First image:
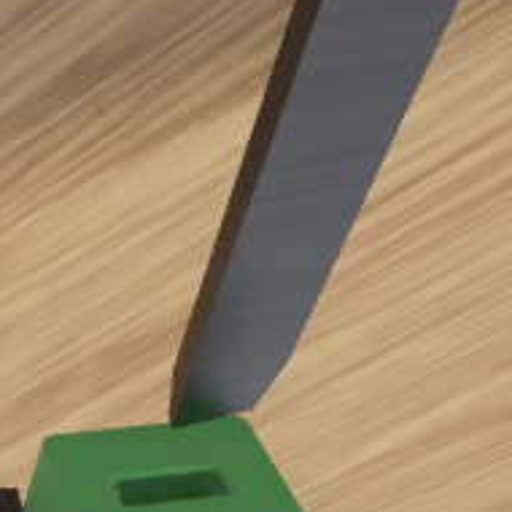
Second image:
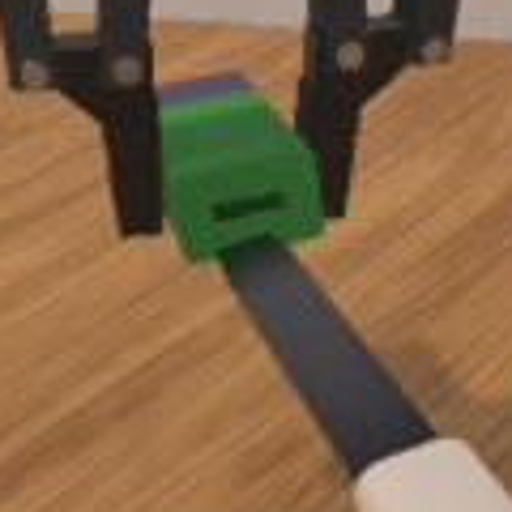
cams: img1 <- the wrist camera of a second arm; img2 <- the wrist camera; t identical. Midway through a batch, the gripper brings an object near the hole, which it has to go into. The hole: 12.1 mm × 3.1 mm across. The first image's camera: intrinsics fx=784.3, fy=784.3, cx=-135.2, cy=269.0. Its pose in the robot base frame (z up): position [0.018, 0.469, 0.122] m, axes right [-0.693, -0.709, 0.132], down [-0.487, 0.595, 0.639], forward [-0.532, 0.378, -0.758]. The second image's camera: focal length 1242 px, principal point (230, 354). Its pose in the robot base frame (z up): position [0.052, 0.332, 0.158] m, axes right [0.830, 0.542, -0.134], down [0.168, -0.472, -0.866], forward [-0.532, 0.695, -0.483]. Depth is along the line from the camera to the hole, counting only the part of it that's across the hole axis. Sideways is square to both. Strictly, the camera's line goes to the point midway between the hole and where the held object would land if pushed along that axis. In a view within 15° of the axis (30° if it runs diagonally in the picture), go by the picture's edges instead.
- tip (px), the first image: (210, 415)
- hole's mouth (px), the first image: (172, 484)
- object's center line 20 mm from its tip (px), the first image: (269, 270)
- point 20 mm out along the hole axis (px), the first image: (237, 361)
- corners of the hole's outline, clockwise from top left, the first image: (114, 478), (218, 466), (232, 490), (125, 503)
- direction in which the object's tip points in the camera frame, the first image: [0.03, 0.76, 0.65]
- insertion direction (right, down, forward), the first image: [-0.03, 0.74, 0.67]
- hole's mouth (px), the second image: (249, 208)
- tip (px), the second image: (243, 244)
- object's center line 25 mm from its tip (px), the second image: (286, 305)
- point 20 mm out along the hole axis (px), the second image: (275, 248)
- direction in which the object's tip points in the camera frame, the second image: [-0.25, -0.44, 0.87]
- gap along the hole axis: 7.6 mm
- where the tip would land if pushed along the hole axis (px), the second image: (234, 228)
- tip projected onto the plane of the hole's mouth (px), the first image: (188, 457)

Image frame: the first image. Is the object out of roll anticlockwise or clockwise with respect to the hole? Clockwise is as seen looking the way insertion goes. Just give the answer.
anticlockwise

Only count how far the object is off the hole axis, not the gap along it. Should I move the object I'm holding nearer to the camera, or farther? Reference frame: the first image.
I should move it nearer.
